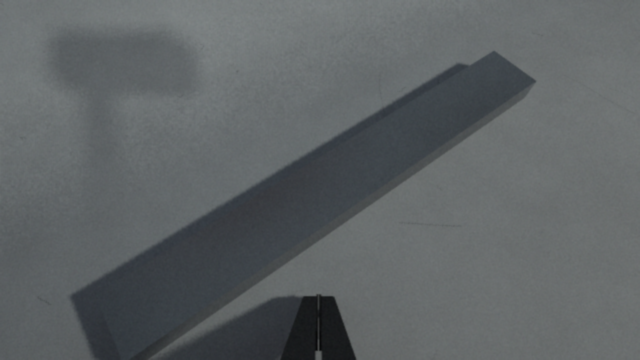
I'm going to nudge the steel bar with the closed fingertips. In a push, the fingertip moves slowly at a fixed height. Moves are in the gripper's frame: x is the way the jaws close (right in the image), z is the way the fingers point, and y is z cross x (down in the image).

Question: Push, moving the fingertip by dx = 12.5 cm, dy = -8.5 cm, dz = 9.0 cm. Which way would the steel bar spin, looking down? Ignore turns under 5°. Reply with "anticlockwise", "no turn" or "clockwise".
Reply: no turn

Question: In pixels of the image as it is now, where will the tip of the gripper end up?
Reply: [543, 74]

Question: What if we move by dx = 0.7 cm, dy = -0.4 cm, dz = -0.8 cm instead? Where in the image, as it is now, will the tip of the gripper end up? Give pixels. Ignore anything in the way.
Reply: [339, 308]
